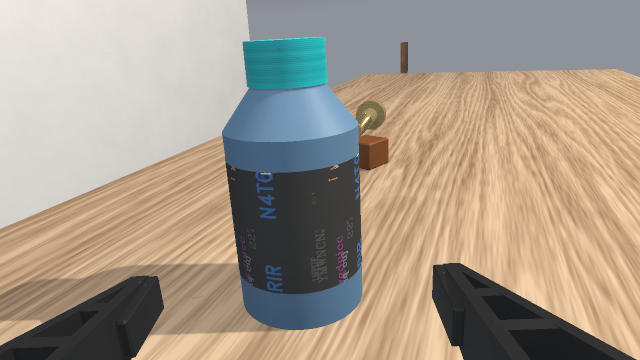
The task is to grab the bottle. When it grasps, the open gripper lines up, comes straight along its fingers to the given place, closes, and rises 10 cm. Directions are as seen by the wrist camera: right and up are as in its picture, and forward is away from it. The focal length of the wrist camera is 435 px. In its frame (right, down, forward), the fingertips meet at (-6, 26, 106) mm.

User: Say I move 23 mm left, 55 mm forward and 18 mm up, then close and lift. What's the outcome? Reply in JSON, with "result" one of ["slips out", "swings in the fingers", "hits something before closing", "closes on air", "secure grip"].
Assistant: {"result": "hits something before closing"}

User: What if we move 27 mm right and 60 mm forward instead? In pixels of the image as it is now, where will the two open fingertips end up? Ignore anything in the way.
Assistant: (288, 251) and (461, 244)

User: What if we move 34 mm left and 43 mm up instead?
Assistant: (24, 117) and (292, 103)

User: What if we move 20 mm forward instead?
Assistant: (186, 274) and (414, 264)
